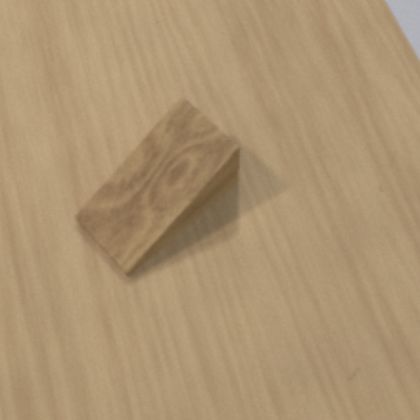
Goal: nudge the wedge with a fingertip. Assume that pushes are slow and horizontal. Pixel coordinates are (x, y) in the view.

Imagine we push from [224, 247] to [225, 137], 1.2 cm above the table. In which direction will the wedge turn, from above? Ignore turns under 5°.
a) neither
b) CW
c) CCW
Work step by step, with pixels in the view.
In the view, it goes mostly up.
The center of mass is at [170, 178]. Projected to the push's height, it's at [169, 170].
The push's line passes right of the center of mass.
Pushing up, right of the center of mass, turns it counterclockwise.
Answer: c
